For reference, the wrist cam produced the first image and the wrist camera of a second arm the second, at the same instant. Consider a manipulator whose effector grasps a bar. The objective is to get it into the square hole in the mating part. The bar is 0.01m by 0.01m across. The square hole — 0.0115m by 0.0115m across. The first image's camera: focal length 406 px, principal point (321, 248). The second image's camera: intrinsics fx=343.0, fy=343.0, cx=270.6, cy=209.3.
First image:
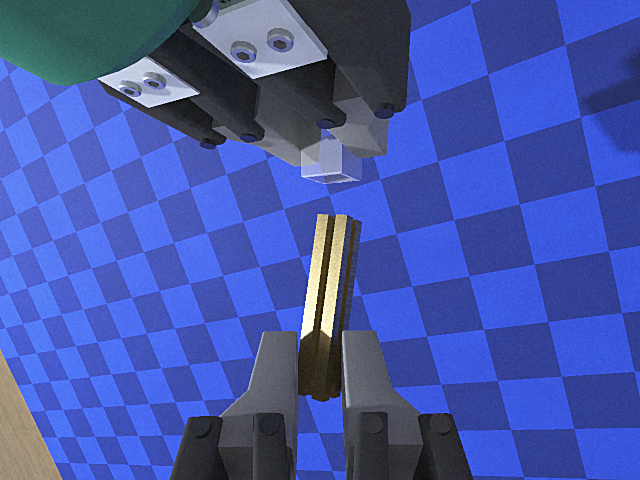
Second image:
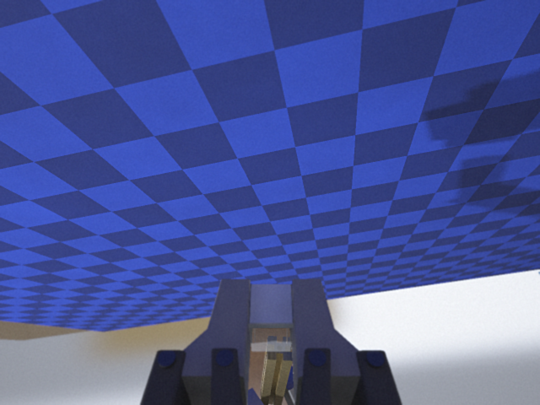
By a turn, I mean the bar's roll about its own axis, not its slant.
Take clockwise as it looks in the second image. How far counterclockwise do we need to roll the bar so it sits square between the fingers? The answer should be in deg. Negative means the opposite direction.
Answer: 31.5
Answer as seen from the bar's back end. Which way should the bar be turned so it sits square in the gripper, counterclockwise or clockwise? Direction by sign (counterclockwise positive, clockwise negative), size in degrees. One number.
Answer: -31.5
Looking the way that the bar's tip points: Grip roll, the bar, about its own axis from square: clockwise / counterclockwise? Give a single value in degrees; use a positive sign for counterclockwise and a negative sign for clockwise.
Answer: 31.5
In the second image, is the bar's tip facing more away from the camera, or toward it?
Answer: Toward
